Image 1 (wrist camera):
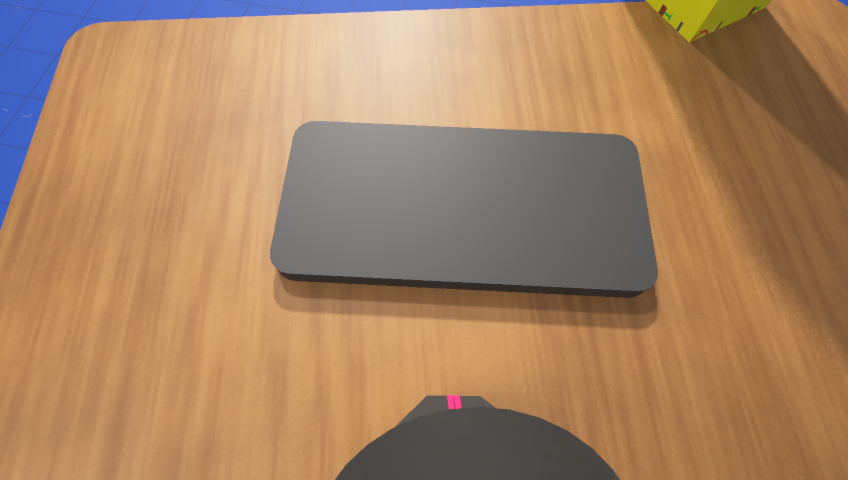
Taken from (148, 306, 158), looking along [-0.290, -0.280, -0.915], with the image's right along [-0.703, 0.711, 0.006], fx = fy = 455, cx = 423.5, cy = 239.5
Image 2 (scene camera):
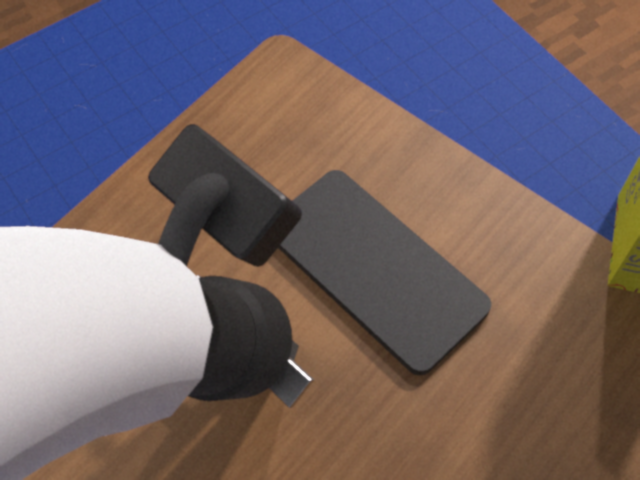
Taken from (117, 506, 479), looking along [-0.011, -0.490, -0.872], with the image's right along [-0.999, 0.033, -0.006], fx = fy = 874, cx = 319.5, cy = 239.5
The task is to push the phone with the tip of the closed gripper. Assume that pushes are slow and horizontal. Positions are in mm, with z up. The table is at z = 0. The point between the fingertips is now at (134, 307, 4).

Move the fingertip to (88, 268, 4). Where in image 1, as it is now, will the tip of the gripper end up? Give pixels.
(461, 236)

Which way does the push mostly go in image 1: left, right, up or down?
up

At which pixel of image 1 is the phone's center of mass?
(462, 204)

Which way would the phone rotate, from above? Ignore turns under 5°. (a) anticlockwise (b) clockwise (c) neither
c
